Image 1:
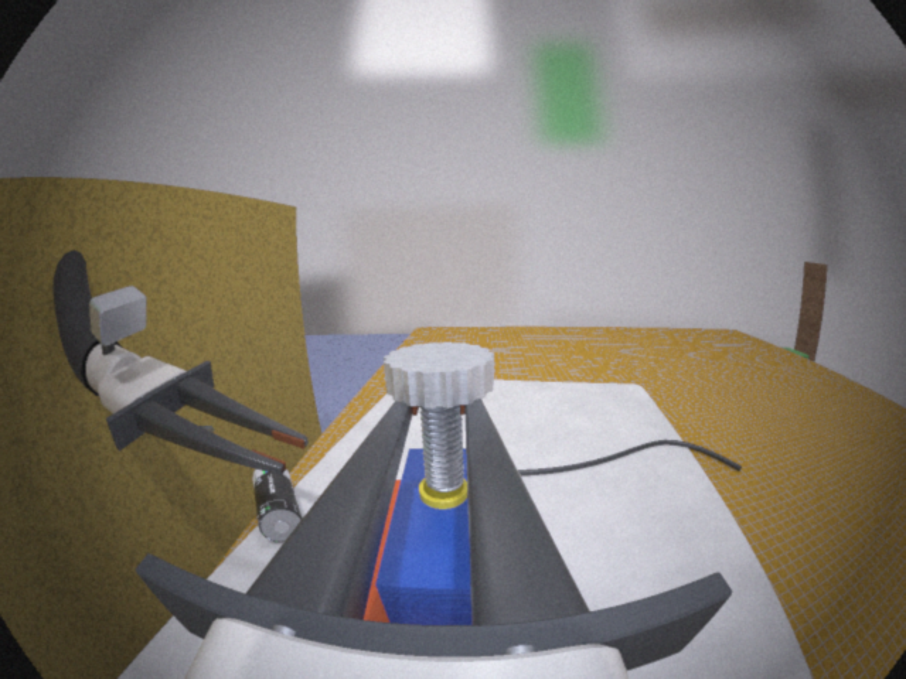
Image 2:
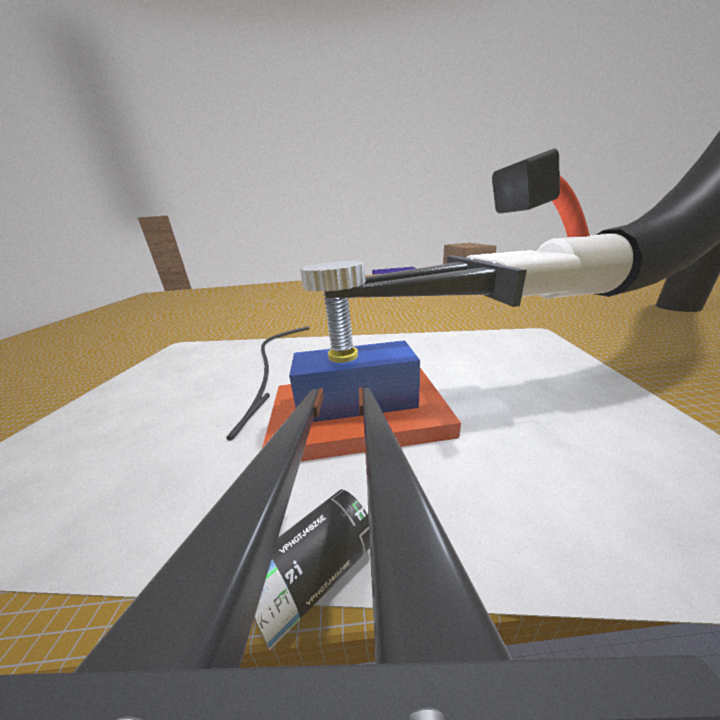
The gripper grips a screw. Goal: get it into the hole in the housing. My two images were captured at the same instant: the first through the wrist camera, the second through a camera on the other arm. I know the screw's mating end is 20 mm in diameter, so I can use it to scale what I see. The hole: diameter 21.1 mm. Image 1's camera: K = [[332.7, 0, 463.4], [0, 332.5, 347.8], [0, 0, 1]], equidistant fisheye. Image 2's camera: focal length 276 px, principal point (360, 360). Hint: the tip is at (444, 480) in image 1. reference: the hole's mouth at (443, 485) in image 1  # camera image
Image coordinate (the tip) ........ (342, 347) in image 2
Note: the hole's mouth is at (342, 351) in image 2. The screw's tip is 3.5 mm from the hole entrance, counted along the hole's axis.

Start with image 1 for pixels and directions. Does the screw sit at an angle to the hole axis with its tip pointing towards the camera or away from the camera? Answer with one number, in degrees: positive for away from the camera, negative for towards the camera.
-1

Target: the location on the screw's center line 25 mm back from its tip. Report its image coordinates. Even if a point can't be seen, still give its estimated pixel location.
(442, 439)

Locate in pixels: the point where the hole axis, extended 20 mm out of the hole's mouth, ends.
(441, 454)

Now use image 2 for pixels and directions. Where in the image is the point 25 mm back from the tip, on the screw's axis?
(338, 318)

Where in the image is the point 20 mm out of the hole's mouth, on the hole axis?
(340, 329)

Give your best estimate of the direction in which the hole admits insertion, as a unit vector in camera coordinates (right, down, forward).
[0.07, 0.90, 0.43]

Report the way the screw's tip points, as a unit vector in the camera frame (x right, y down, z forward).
[0.08, 0.90, 0.43]

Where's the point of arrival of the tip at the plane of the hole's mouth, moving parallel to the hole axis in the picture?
(342, 350)

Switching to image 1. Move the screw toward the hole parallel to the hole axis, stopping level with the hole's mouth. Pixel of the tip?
(445, 485)

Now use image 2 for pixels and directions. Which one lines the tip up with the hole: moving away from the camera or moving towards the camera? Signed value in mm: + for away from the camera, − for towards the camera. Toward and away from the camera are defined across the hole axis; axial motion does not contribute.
-1.0
